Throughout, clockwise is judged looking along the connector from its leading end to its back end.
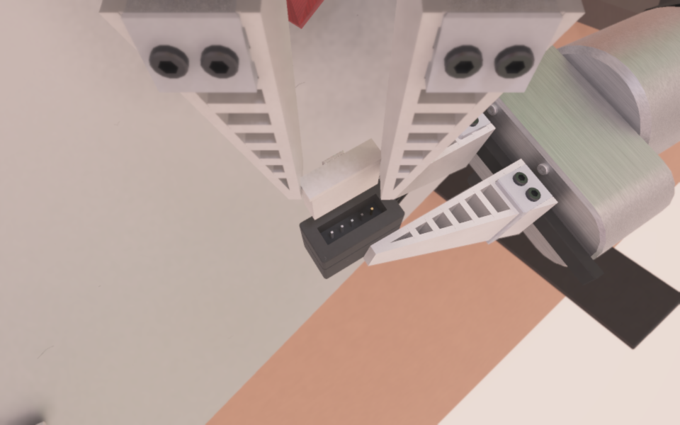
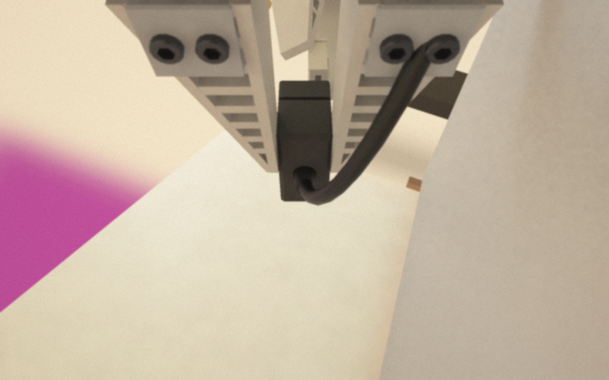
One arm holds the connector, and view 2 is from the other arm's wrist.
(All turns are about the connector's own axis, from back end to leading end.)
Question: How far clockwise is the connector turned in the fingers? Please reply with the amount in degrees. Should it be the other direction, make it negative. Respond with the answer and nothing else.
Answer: 32
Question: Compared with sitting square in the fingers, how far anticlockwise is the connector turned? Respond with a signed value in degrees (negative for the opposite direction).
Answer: -32
